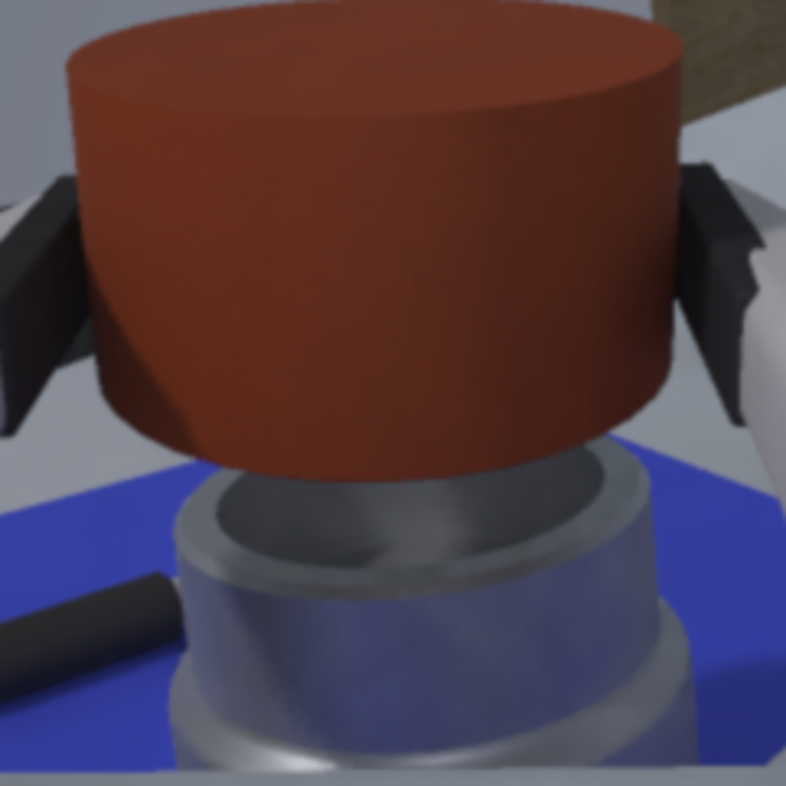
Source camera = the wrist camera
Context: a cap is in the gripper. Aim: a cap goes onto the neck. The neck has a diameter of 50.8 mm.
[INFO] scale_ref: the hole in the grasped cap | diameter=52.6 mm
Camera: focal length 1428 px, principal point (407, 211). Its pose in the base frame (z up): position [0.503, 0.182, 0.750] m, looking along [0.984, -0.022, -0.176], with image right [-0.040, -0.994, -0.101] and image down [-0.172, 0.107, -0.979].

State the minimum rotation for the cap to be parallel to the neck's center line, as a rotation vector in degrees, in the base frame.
[-4, 8, 0]
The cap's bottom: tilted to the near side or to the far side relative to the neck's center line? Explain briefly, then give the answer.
If it were straight, the cap would be seen about 75° from end-on
It's seen about 67° from end-on
Its top leans 75 - 67 = 8° to the near side, so its bottom points to the far side
=> Far side
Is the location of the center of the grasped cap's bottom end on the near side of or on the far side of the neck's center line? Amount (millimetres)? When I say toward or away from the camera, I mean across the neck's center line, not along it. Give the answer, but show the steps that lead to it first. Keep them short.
Bottom at (385, 347), neck at (409, 484)
Gap along the axis ≈ 18.4 mm
Pushed straight on, it lands at (404, 525)
Its miss has a component of 40.1 px to the near side
Scale that way ≈ 3.64 px/mm
Offset = 40.1 / 3.64 = 11.0 mm
=> Near side, 11.0 mm
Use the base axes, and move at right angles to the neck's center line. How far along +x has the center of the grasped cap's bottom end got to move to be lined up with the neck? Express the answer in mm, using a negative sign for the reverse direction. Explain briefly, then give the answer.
Move right ≈ 1.0 mm, along [0.00, -1.00, 0.00]
Move to the far side ≈ 11.0 mm, along [1.00, 0.00, 0.00]
x: 1.0 × 0.0 + 11.0 × 1.0 = 11.0 mm
=> 11.0
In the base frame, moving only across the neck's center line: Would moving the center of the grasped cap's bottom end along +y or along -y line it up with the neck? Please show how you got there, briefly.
Move right ≈ 1.0 mm, along [0.00, -1.00, 0.00]
Move to the far side ≈ 11.0 mm, along [1.00, 0.00, 0.00]
y: 1.0 × -1.0 + 11.0 × 0.0 = -1.0 mm
=> -y
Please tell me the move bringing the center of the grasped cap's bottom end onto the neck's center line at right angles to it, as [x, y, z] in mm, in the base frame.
[11.0, -1.0, 0.0]
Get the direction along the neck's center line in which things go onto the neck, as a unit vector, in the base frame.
[0.00, 0.00, -1.00]
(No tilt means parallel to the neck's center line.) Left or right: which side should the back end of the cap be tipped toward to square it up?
Left
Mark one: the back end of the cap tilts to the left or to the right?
right
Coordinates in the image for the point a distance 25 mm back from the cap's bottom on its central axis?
(377, 96)
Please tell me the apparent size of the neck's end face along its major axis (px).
458 px
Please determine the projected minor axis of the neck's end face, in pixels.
168 px
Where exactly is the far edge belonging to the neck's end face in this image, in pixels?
(401, 414)
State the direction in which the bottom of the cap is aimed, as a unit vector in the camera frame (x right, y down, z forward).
[0.03, 0.95, 0.30]
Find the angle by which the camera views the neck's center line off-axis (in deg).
69 degrees
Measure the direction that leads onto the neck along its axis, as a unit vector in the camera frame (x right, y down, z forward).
[0.10, 0.98, 0.18]
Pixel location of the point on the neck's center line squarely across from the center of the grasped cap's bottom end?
(392, 318)
